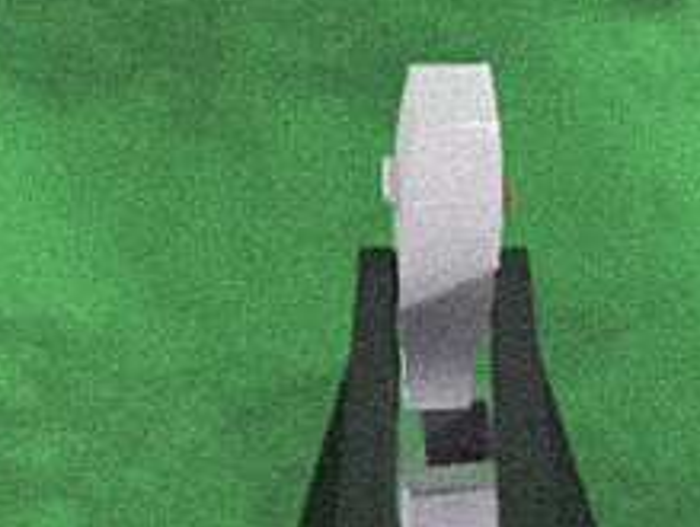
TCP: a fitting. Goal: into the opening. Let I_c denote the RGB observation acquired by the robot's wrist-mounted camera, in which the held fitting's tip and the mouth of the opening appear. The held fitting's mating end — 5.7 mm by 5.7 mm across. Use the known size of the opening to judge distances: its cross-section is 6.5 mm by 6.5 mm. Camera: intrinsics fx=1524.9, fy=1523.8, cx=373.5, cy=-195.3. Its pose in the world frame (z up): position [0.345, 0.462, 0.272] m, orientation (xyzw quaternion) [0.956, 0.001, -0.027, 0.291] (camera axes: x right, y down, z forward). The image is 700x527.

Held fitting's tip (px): (435, 381)
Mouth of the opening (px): (457, 432)
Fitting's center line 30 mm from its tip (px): (449, 145)
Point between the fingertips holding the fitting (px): (443, 288)
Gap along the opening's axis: 8 mm
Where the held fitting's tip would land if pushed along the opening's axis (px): (434, 438)
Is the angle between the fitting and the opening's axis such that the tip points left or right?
Left
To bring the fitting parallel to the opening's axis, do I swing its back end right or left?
Left
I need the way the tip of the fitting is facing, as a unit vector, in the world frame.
[-0.03, -1.00, 0.00]
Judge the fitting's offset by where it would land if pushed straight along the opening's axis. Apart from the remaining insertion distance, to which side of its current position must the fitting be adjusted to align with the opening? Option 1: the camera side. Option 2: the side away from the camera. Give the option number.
2
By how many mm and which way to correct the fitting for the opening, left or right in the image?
2 mm right
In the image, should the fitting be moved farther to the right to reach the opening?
Yes
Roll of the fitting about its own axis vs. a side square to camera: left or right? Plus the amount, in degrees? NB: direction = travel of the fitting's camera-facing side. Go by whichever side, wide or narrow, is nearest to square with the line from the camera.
Right, 8°
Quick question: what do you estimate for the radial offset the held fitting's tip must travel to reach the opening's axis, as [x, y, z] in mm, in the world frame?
[2.2, 0.0, -0.7]
